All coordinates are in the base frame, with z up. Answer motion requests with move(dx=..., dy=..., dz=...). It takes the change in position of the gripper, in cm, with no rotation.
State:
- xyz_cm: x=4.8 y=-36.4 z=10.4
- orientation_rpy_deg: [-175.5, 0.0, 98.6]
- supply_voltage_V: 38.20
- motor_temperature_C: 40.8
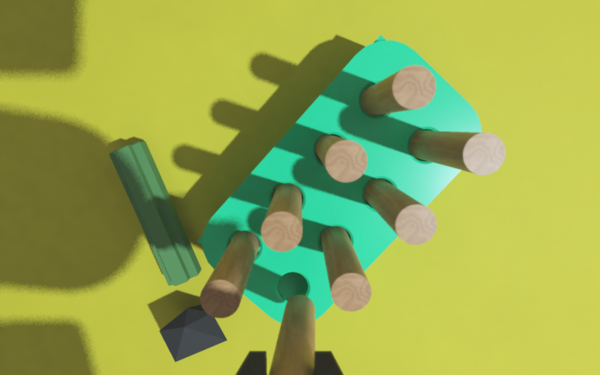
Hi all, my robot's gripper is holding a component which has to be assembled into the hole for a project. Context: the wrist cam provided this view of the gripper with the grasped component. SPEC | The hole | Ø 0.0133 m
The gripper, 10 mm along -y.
move(dx=0.0, dy=-1.0, dz=0.0)
